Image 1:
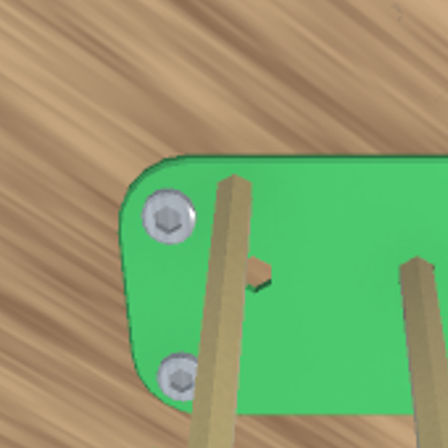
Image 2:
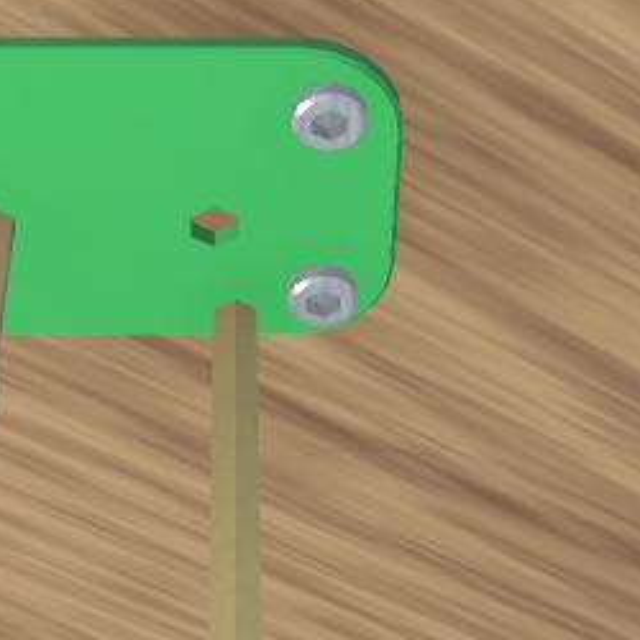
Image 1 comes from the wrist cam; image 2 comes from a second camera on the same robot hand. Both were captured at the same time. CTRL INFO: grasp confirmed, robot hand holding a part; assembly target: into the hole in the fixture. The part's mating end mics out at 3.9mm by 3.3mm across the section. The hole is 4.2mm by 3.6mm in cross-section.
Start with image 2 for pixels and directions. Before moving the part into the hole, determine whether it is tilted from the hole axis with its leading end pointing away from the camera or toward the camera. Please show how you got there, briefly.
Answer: If it were straight, the part would be seen about 47° from end-on
It's seen about 36° from end-on
Its tail end leans 47 - 36 = 11° toward the camera, so its leading end points away from the camera
Answer: away

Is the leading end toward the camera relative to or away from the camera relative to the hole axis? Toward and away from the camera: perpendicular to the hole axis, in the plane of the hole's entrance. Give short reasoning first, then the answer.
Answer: Image 2: leading end at [234, 316], hole at [215, 227]
Image 1: leading end at [235, 190], hole at [253, 274]
Let g be the gap along the axis, d the offset away from image 2's camera, and s the offset to the right in image 2
s ≈ 1.5 mm
In image 2 it looks 6.9 mm out along the axis: 0.7 g + 0.71 d - 0.01 s = 6.9
In image 1 it looks -7.9 mm out along the axis: 0.42 g - 0.9 d + 0.12 s = -7.9
Solving: g = 0.5 mm, d = 9.2 mm
Answer: away

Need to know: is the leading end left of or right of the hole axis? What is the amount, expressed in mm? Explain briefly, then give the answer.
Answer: Leading end at [234, 316], hole at [215, 227]
Gap along the axis ≈ 0.5 mm
Pushed straight in, it lands at [234, 312]
Its miss has a component of 20.2 px right
Scale that way ≈ 13.05 px/mm
Offset = 20.2 / 13.05 = 1.5 mm
Answer: right, 1.5 mm
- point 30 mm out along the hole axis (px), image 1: [236, 426]
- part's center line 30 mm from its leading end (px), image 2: [235, 601]
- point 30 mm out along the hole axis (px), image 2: [211, 566]
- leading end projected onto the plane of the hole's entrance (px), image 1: [235, 188]
